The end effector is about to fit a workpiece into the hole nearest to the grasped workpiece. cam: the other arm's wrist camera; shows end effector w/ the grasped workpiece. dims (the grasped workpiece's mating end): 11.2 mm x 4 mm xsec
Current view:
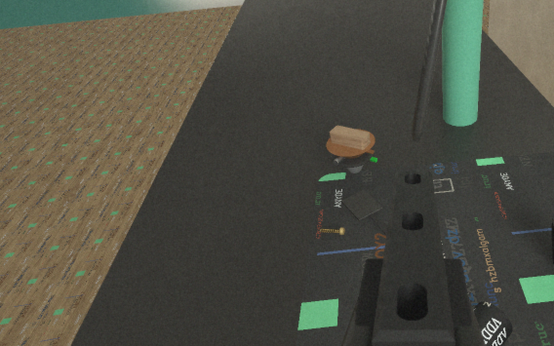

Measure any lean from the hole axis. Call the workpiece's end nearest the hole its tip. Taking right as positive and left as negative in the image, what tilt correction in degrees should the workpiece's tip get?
9.8°
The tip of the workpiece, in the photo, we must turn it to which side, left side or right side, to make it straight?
right
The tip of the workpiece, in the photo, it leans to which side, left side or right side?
left
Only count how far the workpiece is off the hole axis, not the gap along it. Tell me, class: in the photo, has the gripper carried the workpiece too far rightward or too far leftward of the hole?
It has carried it too far rightward.
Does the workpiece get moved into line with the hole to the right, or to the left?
left
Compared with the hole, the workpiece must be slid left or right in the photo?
Left
